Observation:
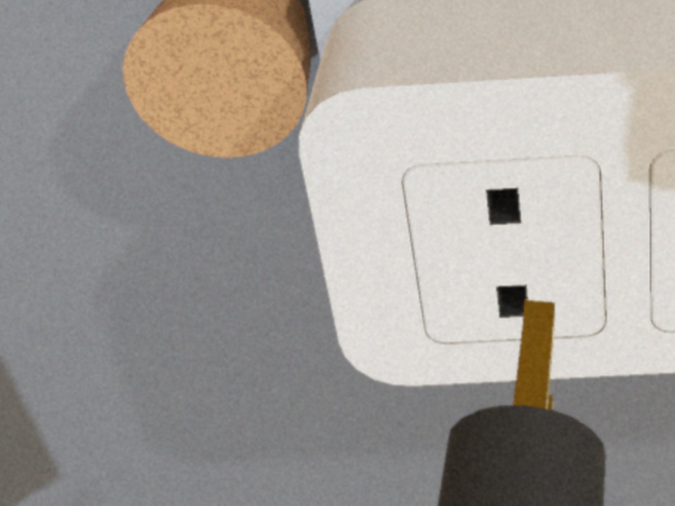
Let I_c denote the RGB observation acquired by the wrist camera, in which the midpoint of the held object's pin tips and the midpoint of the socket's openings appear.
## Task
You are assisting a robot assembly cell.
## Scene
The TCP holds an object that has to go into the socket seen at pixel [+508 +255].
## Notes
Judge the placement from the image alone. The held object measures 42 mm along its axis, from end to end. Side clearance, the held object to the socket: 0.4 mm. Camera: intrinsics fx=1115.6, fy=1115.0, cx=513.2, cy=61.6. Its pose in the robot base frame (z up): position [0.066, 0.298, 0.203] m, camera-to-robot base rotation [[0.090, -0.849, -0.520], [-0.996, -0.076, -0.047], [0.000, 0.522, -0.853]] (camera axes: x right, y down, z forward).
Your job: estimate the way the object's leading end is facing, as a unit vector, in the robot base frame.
[0.19, -0.09, -0.98]

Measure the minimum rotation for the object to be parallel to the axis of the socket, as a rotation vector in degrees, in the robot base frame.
[5, 11, 0]

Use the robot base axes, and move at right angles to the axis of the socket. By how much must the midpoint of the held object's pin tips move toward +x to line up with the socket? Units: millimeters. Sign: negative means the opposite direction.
-15.5

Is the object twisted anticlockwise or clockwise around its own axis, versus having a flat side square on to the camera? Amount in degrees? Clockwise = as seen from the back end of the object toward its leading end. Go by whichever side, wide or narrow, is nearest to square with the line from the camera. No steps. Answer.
3 deg anticlockwise

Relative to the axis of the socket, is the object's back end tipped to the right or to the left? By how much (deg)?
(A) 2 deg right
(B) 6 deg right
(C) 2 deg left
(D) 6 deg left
D

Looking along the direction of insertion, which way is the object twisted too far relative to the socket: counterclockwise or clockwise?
clockwise

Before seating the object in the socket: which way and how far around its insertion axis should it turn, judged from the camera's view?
counterclockwise 4°

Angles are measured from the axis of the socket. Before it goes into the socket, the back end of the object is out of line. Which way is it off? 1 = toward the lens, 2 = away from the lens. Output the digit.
2

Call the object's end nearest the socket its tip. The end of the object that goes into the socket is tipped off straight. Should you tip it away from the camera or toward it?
away

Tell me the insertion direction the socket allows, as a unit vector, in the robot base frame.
[0.00, 0.00, -1.00]

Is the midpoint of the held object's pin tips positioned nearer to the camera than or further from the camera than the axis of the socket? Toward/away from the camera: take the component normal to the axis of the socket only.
nearer

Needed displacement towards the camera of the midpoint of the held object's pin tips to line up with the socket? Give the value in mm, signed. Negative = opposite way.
-15.1

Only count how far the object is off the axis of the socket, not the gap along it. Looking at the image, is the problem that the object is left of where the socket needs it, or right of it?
It's right of it.

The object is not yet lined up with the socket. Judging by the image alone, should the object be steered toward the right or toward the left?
Toward the left

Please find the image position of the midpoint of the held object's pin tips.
(539, 359)

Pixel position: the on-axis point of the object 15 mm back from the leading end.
(529, 458)

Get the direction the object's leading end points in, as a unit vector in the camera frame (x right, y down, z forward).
[0.10, -0.66, 0.74]

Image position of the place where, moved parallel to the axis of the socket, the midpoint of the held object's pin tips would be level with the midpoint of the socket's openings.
(535, 187)

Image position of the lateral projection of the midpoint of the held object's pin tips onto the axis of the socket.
(507, 432)
